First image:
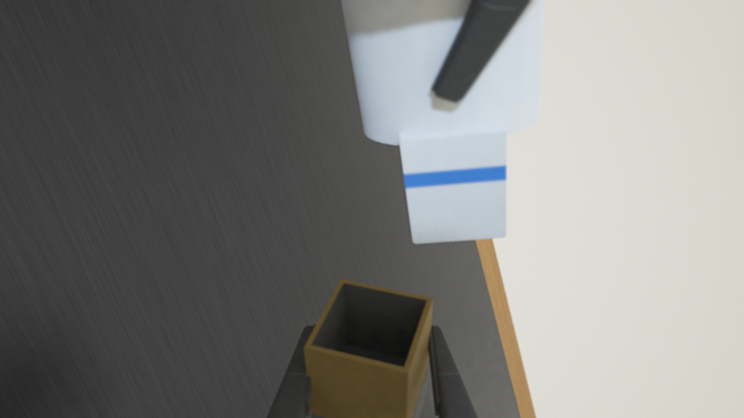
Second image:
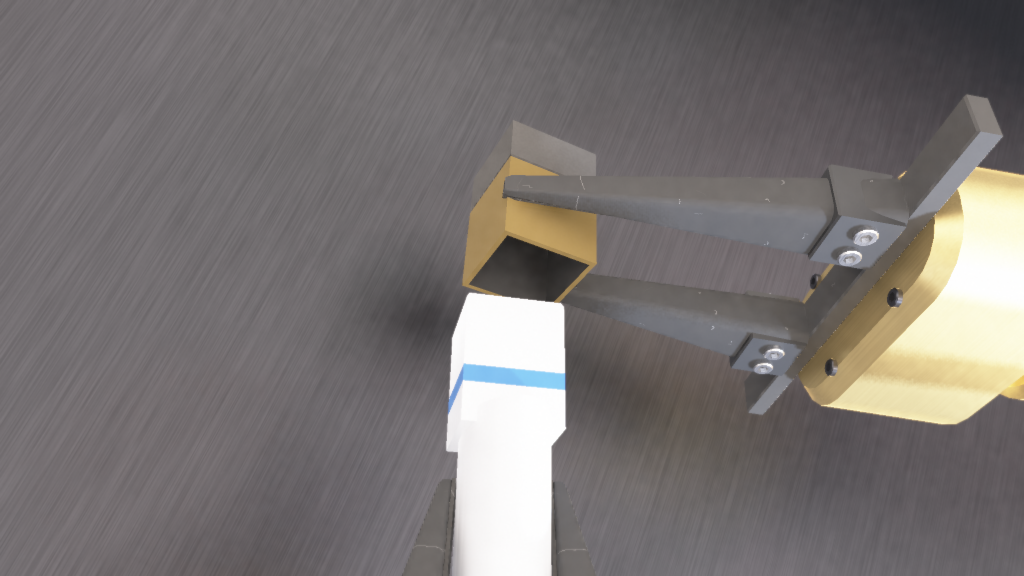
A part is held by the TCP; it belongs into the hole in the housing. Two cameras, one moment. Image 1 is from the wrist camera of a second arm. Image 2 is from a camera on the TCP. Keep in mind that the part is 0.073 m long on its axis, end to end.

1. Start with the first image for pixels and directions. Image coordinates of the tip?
(456, 213)

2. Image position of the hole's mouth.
(371, 321)

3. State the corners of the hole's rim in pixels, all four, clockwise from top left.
(343, 282), (427, 300), (404, 367), (311, 345)

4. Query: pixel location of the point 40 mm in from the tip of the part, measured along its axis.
(445, 52)

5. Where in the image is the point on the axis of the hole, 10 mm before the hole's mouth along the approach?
(371, 292)

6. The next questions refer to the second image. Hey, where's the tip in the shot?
(506, 318)

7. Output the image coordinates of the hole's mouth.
(527, 274)

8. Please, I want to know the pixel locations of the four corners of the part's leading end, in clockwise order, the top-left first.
(469, 292), (560, 303), (538, 341), (455, 332)

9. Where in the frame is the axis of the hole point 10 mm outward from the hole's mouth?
(526, 306)

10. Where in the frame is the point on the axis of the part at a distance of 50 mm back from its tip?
(500, 555)

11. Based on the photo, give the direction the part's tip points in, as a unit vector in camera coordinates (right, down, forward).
[0.02, -0.88, 0.47]

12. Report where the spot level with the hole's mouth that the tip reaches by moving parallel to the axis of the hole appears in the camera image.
(513, 220)

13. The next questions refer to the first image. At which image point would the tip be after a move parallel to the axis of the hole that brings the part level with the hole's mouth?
(448, 301)

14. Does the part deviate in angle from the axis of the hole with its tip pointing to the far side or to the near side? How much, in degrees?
far side, 4°

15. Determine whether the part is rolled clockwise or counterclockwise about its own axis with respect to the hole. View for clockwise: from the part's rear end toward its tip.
counterclockwise

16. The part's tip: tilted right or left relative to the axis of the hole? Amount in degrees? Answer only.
right, 7°

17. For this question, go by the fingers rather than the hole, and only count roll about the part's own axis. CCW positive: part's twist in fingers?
-11°

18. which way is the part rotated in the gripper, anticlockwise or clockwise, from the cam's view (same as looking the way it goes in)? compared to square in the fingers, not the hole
clockwise

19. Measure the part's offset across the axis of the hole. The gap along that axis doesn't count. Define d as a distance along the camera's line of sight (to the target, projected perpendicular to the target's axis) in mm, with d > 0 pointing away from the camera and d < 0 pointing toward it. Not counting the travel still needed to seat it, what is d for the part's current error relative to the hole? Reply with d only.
8.7

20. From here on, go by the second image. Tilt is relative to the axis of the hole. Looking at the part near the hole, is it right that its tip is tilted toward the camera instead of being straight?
Yes

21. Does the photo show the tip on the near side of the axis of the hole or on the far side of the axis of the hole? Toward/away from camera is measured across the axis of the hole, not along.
near side

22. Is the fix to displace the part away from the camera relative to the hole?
Yes
